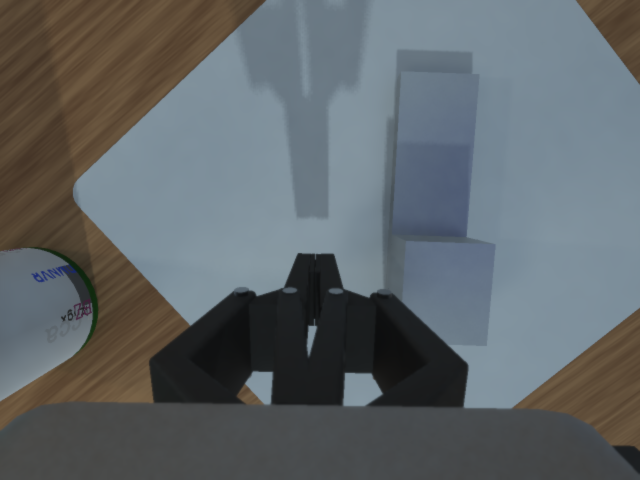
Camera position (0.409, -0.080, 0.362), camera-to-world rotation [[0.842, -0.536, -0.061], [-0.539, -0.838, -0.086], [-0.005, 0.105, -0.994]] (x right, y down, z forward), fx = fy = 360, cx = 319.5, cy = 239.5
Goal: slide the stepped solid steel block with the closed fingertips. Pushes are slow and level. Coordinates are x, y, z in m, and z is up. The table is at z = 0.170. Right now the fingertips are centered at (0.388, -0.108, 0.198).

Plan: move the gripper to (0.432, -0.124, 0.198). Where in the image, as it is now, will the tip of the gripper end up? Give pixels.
(414, 255)

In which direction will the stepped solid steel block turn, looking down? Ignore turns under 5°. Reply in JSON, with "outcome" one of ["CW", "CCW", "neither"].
{"outcome": "neither"}

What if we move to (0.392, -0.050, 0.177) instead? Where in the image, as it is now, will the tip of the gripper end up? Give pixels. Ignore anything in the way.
(260, 169)
